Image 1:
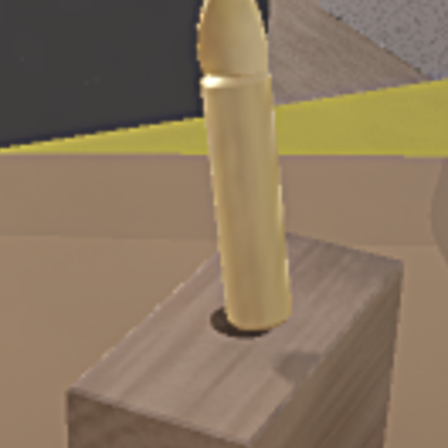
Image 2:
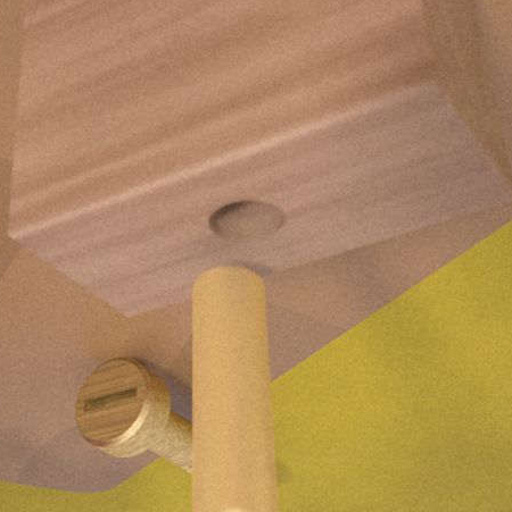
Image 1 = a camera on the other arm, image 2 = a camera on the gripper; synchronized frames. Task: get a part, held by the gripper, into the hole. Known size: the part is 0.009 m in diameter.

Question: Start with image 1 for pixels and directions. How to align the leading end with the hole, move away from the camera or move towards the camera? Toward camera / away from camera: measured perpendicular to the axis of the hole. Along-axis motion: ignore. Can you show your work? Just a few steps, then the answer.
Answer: Image 1: leading end at (260, 320), hole at (242, 321)
Image 2: leading end at (228, 284), hole at (247, 221)
Let g be the gap along the axis, d the offset away from image 1's camera, and s the offset to the right in image 1
s ≈ 2.5 mm
In image 1 it looks 0.2 mm out along the axis: 0.86 g + 0.51 d = 0.2
In image 2 it looks 7.8 mm out along the axis: 0.85 g - 0.4 d + 0.33 s = 7.8
Solving: g = 4.7 mm, d = -7.5 mm
Answer: Away
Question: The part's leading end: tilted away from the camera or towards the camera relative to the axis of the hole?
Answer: Towards
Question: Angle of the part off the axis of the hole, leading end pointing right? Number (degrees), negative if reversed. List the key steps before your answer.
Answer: Leading end at (260, 320)
30 mm back along its center line: (238, 108)
If it were straight, that would be at (271, 119)
The difference has a component of 33.3 px left
At about 7.79 px/mm, that's 33.3 / 7.79 = 4.3 mm
Its rear end leans asin(4.3 / 30) = 8° that way, so its leading end points right
Answer: +8
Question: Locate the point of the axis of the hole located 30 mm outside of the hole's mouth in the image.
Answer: (251, 128)
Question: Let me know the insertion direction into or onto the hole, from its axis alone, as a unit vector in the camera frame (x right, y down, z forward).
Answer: [-0.04, 0.85, 0.53]
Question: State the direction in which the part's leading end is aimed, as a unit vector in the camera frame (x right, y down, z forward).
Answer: [0.10, 0.92, 0.39]
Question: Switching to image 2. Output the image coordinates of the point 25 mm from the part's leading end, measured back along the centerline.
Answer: (233, 457)
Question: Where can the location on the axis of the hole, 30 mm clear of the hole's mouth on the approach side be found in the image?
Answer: (262, 457)
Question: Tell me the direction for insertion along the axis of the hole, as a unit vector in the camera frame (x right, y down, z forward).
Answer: [-0.01, -0.83, 0.56]
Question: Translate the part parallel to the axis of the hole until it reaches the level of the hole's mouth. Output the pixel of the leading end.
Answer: (227, 252)
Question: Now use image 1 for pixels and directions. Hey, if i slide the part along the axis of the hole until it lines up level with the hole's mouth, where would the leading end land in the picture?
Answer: (258, 349)
